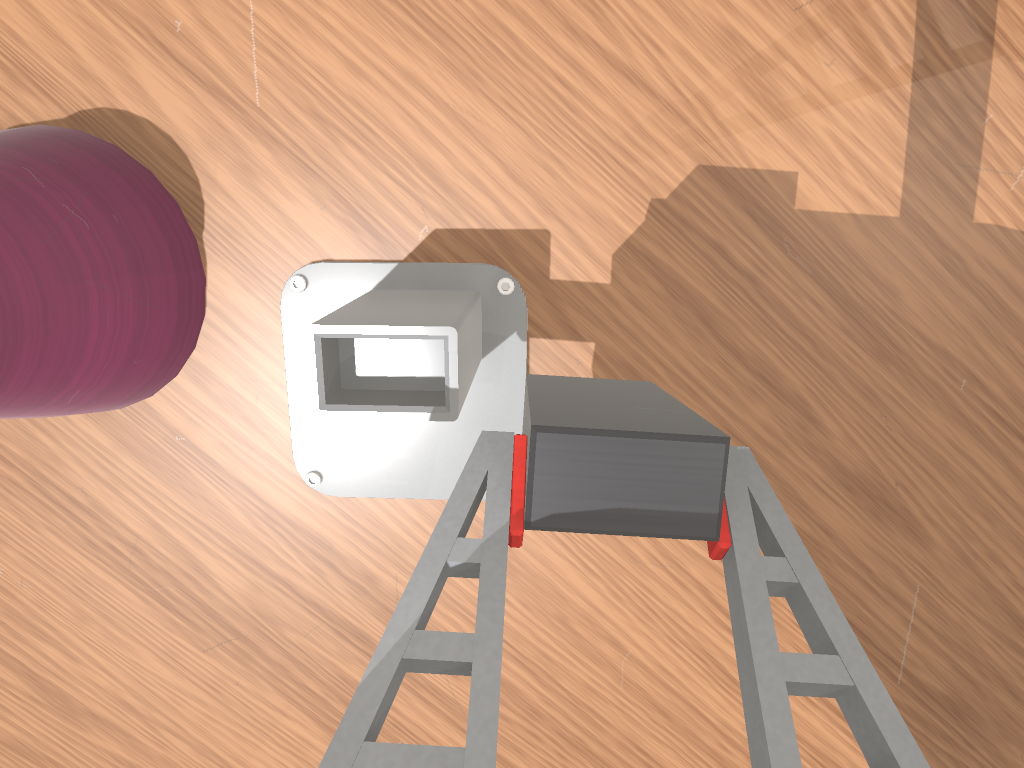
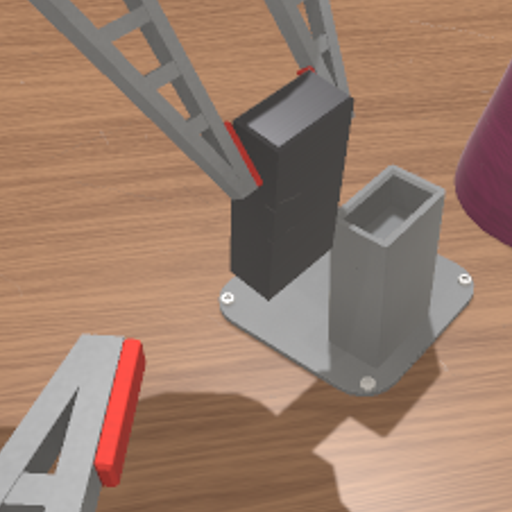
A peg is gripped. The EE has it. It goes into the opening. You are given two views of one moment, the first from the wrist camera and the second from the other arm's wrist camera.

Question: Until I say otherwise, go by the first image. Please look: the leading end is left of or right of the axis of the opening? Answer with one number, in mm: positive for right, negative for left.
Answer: 38.5
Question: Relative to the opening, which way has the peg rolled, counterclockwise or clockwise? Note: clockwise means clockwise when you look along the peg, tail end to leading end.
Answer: clockwise
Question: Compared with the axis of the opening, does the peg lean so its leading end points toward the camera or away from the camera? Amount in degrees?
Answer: 8 degrees away
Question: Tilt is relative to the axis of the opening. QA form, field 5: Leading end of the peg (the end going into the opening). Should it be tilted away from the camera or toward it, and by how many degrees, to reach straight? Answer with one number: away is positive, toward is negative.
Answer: -8°
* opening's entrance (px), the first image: (382, 373)
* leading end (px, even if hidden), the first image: (585, 410)
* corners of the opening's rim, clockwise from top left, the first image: (319, 338), (443, 340), (444, 408), (324, 405)
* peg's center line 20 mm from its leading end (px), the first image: (598, 433)
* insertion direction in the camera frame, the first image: [0.05, -0.27, 0.96]
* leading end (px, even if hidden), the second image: (281, 261)
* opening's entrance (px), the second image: (389, 203)
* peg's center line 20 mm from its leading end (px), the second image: (286, 205)
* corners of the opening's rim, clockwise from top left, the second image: (342, 216), (393, 172), (433, 191), (383, 237)
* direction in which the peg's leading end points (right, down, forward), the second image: [-0.11, 0.60, 0.79]
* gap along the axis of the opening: 5.1 mm
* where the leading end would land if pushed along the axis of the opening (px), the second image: (282, 276)
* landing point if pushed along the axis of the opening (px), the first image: (584, 402)
